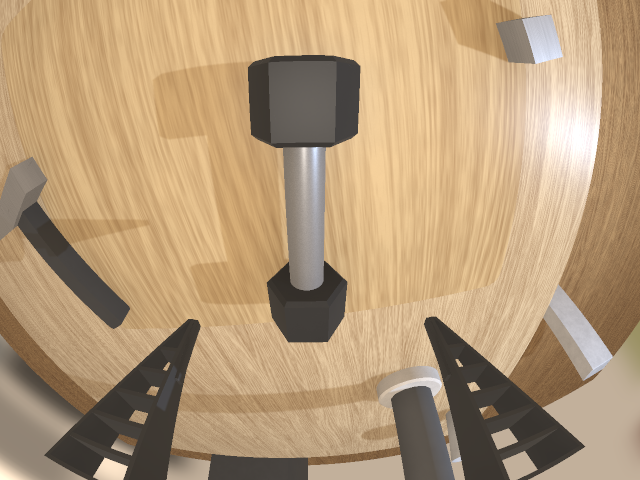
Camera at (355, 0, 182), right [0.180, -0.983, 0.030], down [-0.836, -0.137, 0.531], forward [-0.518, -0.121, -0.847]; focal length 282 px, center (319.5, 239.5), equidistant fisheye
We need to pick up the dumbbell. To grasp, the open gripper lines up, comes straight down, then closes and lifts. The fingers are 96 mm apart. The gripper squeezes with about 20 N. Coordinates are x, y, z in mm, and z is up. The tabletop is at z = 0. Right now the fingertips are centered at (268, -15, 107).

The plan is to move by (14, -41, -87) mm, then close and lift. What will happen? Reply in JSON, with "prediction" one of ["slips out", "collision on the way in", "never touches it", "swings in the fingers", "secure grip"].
{"prediction": "collision on the way in"}

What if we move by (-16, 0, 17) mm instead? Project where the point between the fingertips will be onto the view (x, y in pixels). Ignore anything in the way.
(306, 380)

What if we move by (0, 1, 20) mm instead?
(309, 368)

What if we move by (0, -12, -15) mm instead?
(338, 302)

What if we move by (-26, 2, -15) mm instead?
(300, 336)
